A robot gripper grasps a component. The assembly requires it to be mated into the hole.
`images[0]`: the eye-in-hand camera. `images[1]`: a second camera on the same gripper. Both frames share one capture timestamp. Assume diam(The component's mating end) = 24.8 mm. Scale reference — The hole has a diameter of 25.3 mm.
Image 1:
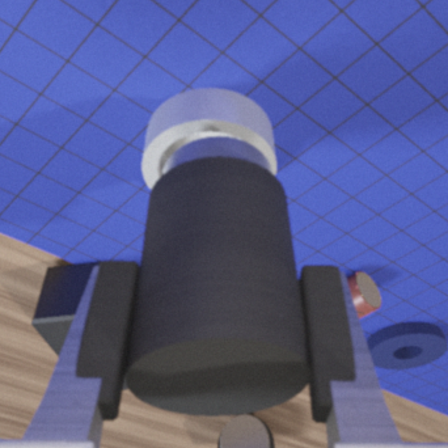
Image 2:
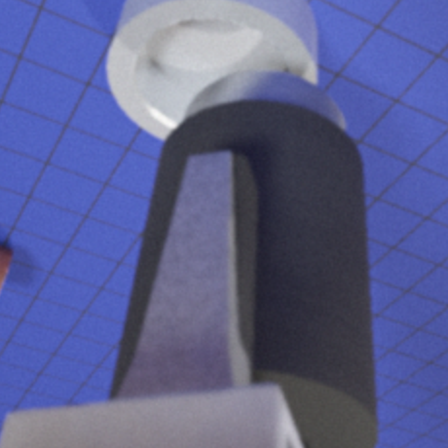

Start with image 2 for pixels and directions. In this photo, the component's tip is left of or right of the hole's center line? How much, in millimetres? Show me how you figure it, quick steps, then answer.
Tip at [264, 126], hole at [212, 81]
Gap along the axis ≈ 9.7 mm
Pushed straight in, it lands at [267, 84]
Its miss has a component of 55.5 px right
Scale that way ≈ 6.17 px/mm
Offset = 55.5 / 6.17 = 9.0 mm
Final answer: right, 9.0 mm
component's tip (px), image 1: [218, 174]
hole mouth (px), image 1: [209, 170]
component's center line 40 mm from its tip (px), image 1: [219, 344]
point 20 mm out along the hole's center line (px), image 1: [209, 234]
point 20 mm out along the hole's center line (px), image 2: [197, 176]
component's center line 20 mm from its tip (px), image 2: [256, 234]
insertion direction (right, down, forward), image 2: [0.03, -0.67, 0.74]
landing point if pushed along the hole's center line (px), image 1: [217, 145]
